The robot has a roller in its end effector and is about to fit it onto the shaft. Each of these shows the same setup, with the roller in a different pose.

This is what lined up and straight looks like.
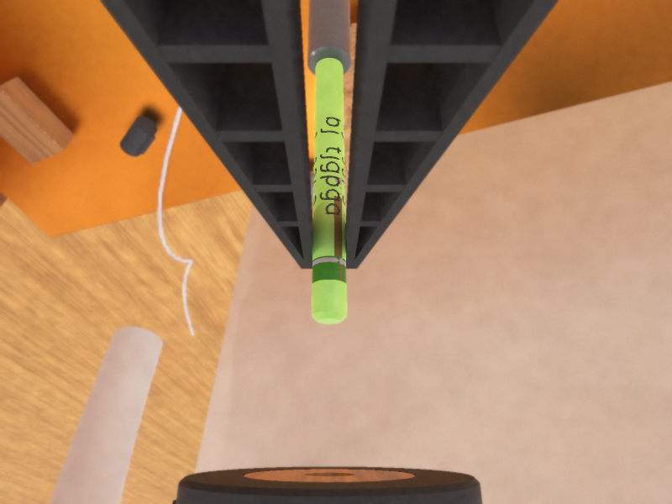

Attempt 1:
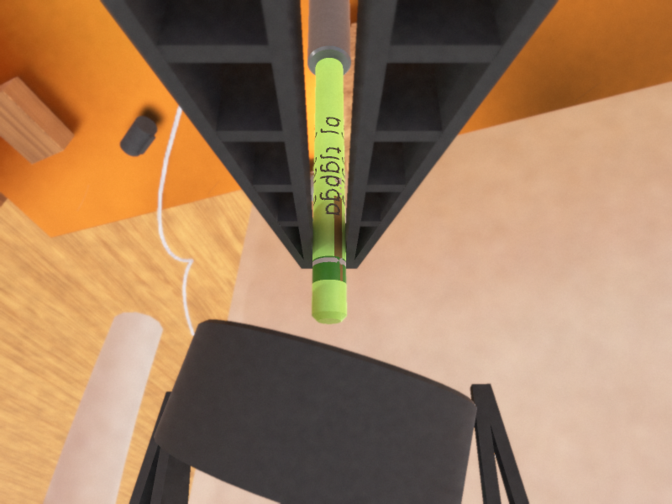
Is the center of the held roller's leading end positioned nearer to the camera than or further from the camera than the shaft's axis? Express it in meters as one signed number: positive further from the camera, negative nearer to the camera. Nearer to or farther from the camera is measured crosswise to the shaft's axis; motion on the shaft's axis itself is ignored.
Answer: -0.0046
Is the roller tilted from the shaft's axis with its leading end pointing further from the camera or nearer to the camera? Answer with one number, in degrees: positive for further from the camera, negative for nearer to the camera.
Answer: -3
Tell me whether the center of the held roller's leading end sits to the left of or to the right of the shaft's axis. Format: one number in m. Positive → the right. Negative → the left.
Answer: 0.0009
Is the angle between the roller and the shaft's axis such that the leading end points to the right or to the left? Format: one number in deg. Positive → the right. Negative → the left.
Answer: 16
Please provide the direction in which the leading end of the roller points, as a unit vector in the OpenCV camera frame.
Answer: [0.28, -0.90, 0.34]
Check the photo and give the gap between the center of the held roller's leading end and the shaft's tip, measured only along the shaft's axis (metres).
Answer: 0.0093 m

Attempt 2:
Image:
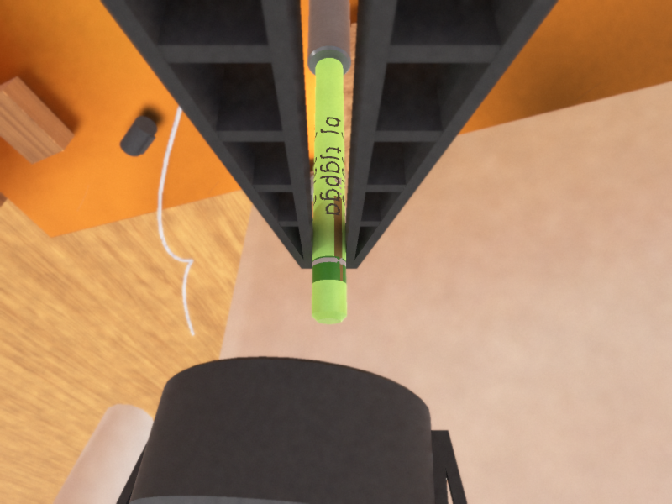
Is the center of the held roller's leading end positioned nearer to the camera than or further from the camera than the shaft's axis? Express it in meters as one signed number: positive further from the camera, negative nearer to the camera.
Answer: 0.0047
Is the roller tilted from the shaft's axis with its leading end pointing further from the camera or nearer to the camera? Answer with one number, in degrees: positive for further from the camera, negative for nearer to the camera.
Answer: 14
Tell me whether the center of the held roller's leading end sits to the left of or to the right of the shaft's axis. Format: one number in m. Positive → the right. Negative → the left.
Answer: -0.0061
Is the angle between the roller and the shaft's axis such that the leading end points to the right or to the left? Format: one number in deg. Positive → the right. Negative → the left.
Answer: 5
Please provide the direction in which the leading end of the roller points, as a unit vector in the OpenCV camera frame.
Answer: [0.07, -0.79, 0.61]
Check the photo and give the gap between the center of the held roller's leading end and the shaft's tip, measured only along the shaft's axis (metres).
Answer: 0.0164 m

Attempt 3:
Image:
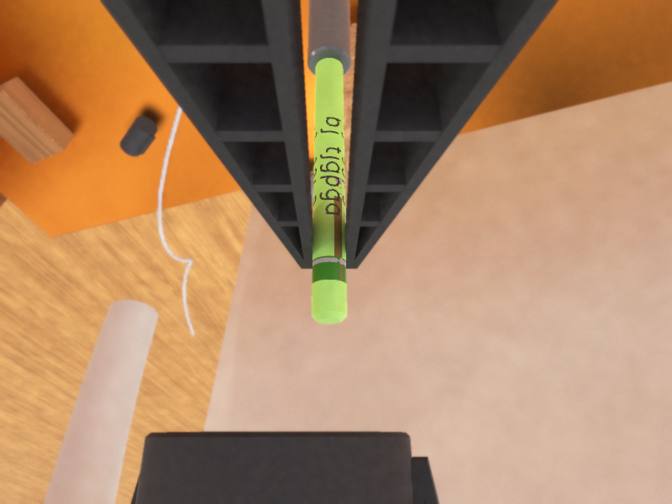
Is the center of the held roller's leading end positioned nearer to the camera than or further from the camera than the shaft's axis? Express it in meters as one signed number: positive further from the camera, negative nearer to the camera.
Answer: 0.0091
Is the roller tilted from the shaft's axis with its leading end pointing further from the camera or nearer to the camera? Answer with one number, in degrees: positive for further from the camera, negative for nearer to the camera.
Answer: 0
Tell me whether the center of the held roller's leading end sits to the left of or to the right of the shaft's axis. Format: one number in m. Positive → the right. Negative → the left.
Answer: -0.0092
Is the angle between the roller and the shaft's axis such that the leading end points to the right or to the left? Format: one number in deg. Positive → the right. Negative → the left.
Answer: 0
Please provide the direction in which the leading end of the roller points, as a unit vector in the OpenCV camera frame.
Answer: [0.00, -0.92, 0.40]
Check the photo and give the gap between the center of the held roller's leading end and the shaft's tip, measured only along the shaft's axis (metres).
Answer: 0.0207 m

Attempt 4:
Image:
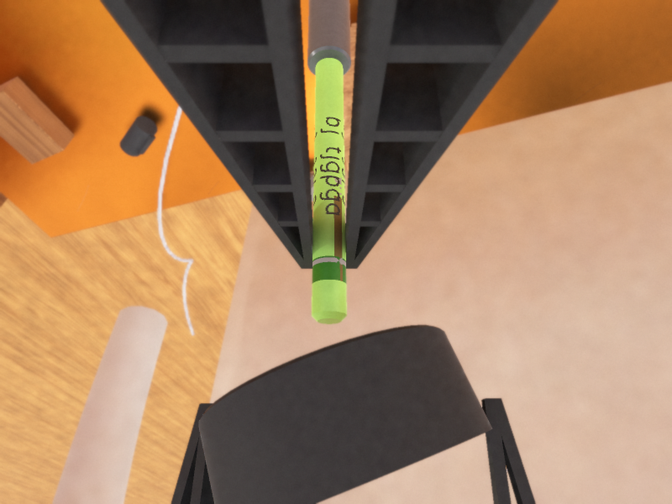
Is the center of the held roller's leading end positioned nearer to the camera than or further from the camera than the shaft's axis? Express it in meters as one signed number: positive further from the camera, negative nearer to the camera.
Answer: 0.0048
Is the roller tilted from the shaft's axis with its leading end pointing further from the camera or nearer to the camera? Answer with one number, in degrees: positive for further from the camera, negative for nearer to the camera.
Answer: 5
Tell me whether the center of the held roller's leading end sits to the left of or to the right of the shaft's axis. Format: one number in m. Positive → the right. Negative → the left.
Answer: -0.0006
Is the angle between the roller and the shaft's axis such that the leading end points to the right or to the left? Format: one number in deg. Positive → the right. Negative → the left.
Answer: -20
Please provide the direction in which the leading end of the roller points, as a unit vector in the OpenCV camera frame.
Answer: [-0.34, -0.83, 0.45]
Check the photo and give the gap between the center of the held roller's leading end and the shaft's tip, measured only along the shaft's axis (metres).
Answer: 0.0109 m

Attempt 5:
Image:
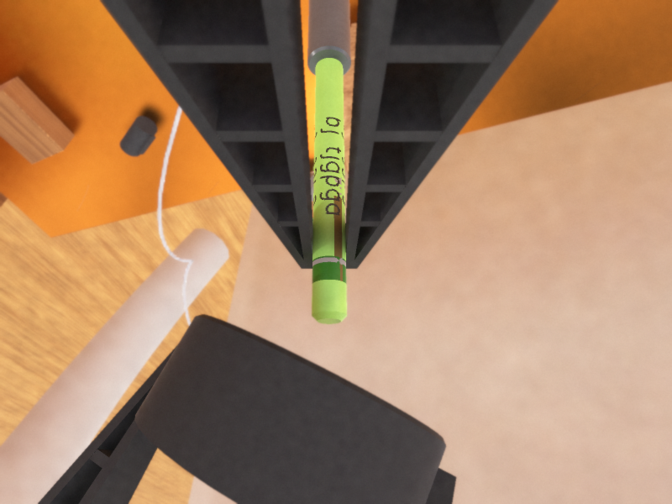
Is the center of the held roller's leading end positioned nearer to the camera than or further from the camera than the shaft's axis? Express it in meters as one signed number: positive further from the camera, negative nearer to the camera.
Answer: -0.0011
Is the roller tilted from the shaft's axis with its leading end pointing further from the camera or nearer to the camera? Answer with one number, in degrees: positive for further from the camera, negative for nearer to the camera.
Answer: -3
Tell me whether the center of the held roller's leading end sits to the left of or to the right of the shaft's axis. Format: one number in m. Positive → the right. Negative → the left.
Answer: -0.0022
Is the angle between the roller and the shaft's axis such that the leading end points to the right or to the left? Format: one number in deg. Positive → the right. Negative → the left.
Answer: 26
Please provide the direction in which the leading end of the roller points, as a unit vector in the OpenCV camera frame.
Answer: [0.44, -0.84, 0.32]
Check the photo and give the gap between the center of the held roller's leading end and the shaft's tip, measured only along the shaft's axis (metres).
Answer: 0.0111 m

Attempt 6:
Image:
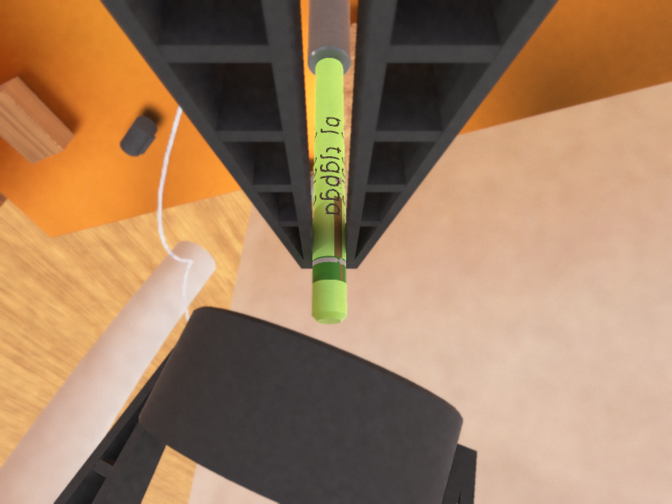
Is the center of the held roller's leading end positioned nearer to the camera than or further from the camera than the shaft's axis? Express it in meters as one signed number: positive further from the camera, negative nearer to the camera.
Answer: -0.0048
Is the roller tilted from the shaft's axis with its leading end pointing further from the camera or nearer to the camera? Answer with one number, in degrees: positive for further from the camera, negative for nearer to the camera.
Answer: -2
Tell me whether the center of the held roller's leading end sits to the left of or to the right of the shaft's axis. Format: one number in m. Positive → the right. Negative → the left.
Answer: -0.0009
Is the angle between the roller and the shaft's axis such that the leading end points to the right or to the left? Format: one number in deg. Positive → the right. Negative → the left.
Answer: 21
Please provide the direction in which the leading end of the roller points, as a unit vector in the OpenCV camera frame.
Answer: [0.37, -0.86, 0.35]
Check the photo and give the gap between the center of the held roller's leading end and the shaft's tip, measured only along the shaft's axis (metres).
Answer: 0.0092 m

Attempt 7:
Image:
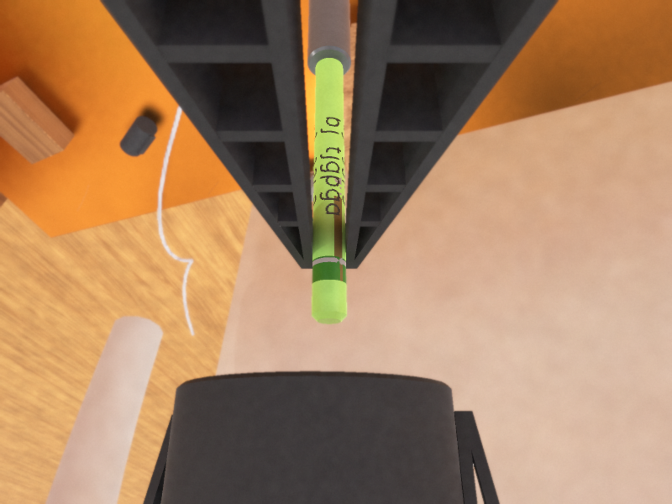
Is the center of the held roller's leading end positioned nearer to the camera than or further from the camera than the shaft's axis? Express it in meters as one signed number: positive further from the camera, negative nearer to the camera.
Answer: 0.0012
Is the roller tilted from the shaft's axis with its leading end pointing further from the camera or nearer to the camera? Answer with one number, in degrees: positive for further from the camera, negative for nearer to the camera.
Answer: 0
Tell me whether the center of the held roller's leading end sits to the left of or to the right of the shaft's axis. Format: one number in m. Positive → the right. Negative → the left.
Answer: -0.0027
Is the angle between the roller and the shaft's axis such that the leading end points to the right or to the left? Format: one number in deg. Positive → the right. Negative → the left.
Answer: 0
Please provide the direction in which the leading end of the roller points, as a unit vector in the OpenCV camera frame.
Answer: [0.00, -0.92, 0.40]
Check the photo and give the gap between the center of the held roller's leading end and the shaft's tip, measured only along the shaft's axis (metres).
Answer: 0.0130 m
